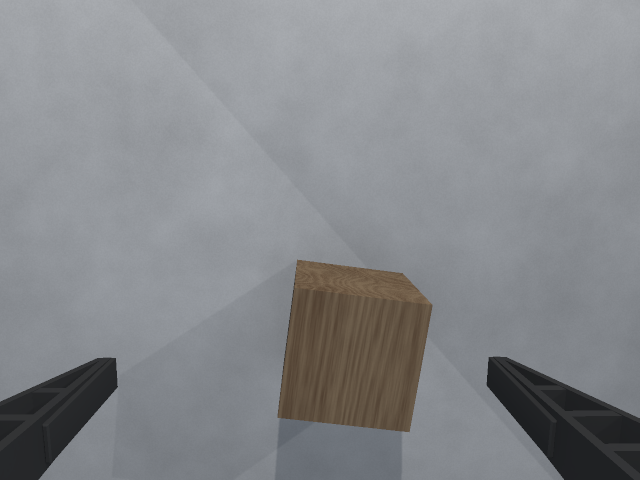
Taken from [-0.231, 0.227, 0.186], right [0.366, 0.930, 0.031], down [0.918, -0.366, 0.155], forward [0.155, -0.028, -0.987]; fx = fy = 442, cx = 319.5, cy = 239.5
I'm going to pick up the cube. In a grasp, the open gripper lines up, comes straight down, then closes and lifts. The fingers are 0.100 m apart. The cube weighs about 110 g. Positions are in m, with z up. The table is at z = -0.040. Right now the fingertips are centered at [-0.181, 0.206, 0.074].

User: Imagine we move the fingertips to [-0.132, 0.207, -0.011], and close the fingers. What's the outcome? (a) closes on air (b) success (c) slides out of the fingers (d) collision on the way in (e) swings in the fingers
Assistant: b

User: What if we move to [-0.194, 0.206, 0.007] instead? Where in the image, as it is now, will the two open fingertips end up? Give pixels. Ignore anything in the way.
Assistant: [172, 272] and [413, 273]

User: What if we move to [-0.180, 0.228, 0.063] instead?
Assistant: [201, 333] and [541, 332]
